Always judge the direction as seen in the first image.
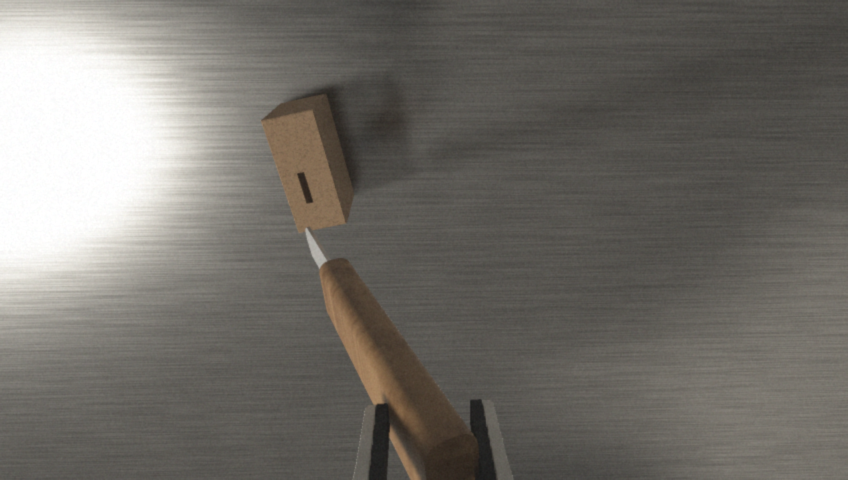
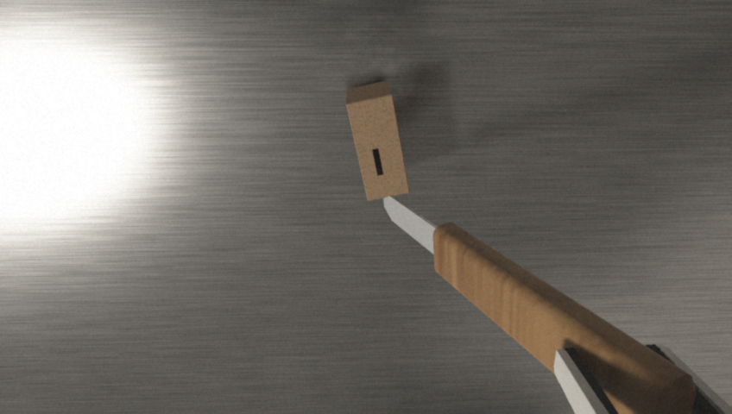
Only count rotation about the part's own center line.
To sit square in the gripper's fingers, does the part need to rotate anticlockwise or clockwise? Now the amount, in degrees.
Clockwise, 4 deg

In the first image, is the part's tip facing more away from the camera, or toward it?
Away
